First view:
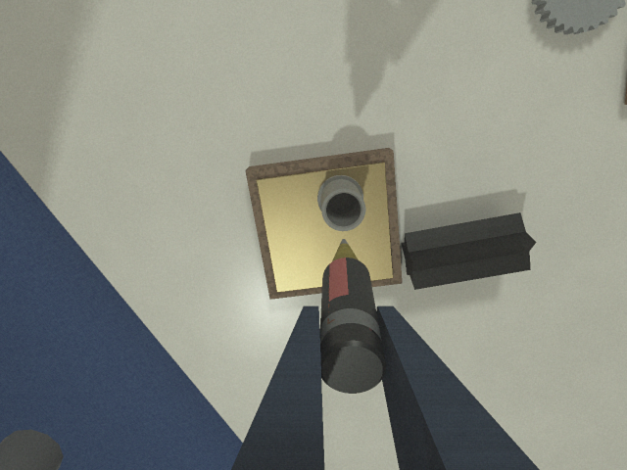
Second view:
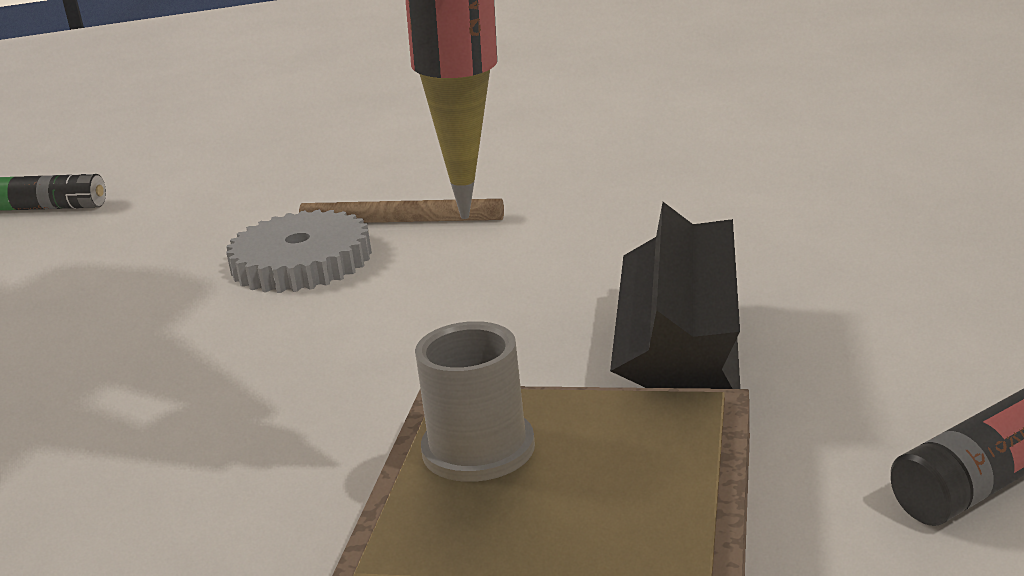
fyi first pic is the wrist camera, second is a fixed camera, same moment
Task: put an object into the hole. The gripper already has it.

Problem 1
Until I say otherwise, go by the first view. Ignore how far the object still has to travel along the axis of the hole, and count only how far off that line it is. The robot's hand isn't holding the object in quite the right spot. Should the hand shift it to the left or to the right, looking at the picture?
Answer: It should shift it to the right.
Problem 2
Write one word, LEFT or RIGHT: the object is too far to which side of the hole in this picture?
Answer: LEFT
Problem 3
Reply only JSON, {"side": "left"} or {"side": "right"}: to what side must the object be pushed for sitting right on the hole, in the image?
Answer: {"side": "right"}
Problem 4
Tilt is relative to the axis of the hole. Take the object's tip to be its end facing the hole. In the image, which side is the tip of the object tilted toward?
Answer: Right
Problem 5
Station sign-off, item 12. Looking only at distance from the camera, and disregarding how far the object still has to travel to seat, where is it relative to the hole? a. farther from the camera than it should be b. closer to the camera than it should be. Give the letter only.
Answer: a
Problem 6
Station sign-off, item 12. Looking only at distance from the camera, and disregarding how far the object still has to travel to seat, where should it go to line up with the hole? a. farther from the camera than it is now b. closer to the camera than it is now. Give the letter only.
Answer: b
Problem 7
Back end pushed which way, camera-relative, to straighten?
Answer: Toward the camera.
